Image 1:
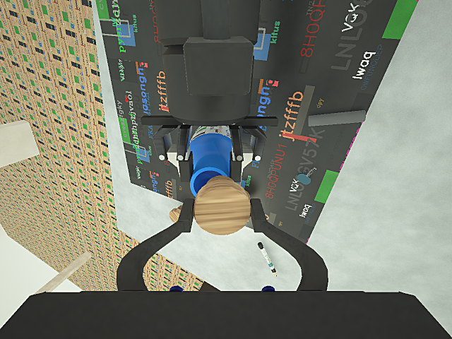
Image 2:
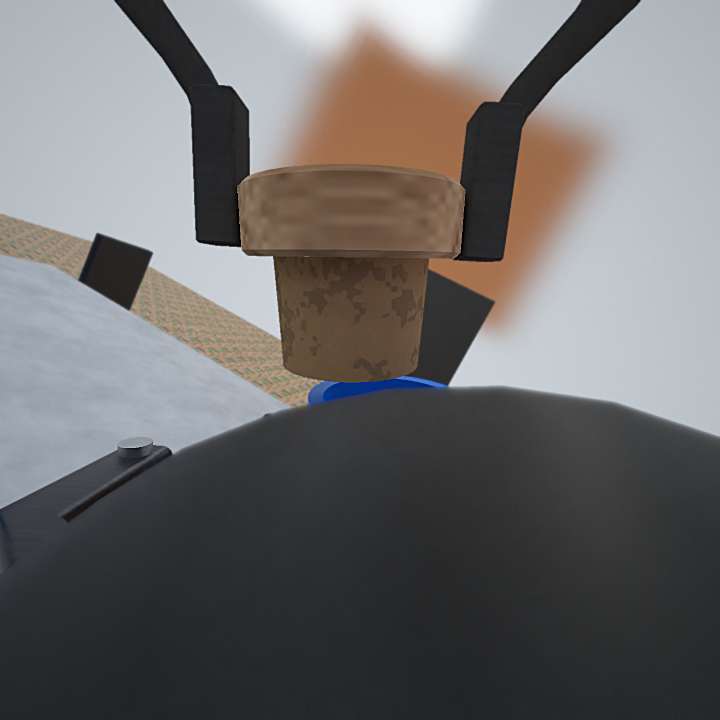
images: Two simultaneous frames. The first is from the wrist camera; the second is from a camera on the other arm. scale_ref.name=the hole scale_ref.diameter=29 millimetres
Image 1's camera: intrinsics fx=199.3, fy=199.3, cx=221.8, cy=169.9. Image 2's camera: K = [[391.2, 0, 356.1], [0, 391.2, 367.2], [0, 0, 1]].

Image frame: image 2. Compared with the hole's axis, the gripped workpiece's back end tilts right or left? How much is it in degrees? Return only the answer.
2.6° left
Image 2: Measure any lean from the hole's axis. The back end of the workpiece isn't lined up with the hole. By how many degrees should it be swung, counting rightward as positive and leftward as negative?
+2.6°
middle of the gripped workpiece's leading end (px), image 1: (220, 190)
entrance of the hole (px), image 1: (210, 185)
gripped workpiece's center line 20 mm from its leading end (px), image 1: (221, 203)
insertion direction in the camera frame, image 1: [0.00, -0.39, 0.92]
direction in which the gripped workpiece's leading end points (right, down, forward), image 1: [-0.05, -0.39, 0.92]
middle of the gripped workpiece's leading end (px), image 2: (350, 362)
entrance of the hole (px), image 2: (392, 398)
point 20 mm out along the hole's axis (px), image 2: (401, 301)
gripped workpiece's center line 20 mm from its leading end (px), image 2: (351, 260)
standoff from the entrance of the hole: 7.1 mm
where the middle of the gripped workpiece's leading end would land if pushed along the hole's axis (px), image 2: (348, 395)
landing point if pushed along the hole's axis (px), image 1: (220, 186)
